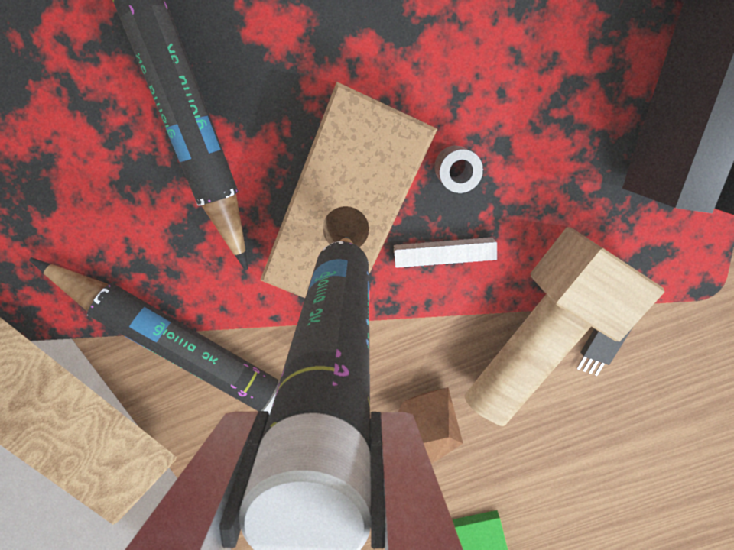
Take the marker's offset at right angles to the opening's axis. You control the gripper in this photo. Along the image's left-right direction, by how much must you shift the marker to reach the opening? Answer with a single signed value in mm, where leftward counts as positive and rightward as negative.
+1 mm
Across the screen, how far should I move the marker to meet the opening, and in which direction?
1 mm to the left
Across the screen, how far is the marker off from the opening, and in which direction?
1 mm to the right
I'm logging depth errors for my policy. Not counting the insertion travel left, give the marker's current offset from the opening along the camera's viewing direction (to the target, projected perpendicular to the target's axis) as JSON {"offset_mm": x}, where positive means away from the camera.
{"offset_mm": 4}
